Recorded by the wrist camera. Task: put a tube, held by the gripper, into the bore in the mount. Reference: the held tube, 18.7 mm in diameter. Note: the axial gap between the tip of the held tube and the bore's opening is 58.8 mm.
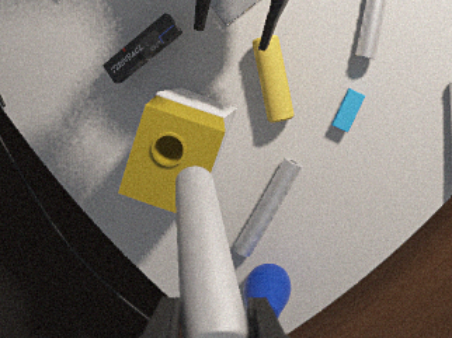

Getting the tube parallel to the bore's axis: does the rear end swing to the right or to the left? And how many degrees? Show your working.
Tip at (194, 183)
50 mm back along its center line: (202, 242)
If it were straight, that would be at (187, 228)
The difference has a component of 18.1 px to the right
At about 2.68 px/mm, that's 18.1 / 2.68 = 6.8 mm
Its rear end leans asin(6.8 / 50) = 8° that way, so its tip points to the left
Final answer: Left, 8 deg
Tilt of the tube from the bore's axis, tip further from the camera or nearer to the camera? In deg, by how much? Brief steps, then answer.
Tip at (194, 183)
50 mm back along its center line: (202, 242)
If it were straight, that would be at (187, 228)
The difference has a component of 10.7 px further from the camera
At about 2.3 px/mm, that's 10.7 / 2.3 = 4.7 mm
Its rear end leans asin(4.7 / 50) = 5° that way, so its tip points nearer to the camera
Final answer: Nearer, 5 deg
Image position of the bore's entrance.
(168, 149)
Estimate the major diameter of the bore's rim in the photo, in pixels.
30 px
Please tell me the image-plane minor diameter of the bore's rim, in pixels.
28 px
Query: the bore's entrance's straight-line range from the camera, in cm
25.4 cm
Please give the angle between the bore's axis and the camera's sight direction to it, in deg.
17 deg
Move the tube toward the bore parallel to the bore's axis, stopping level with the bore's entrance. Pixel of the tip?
(198, 151)
